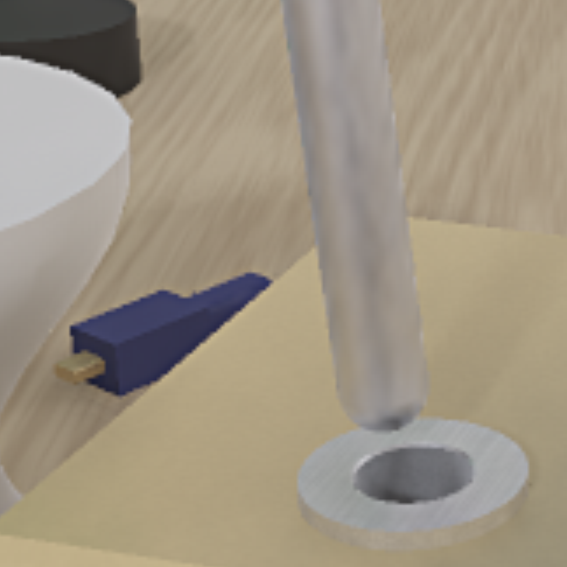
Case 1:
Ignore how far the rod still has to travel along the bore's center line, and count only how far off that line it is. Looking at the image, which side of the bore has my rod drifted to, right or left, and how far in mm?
Left, 1.9 mm
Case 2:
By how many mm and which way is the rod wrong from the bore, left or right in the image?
1.9 mm left
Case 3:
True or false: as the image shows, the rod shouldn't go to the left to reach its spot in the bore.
True
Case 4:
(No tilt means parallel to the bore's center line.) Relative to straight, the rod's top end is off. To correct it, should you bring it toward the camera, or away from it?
toward
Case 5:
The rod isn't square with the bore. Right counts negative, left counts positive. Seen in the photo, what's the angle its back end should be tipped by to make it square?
-5°
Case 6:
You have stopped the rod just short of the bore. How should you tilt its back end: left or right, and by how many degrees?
Right, 5°
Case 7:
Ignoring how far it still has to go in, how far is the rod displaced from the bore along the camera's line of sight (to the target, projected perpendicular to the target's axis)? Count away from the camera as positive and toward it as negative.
+4.0 mm
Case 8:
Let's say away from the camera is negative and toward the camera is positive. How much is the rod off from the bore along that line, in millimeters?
-4.0 mm
